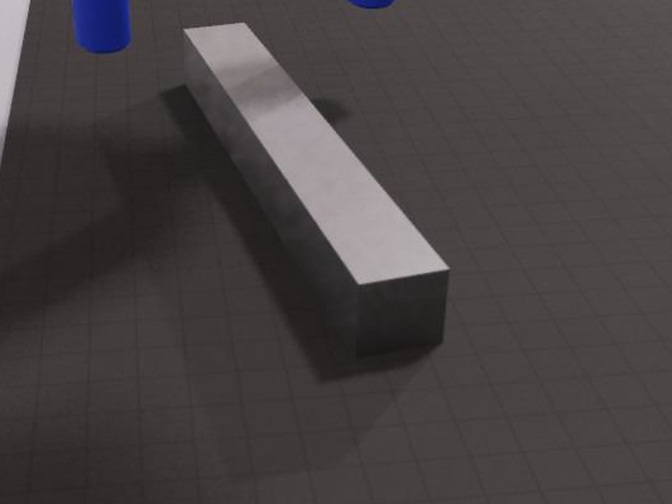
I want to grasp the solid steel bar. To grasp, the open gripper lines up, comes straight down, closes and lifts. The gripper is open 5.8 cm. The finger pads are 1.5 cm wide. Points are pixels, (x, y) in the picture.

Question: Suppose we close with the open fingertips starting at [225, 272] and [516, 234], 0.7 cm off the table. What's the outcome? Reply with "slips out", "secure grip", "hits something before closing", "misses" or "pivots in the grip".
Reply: secure grip
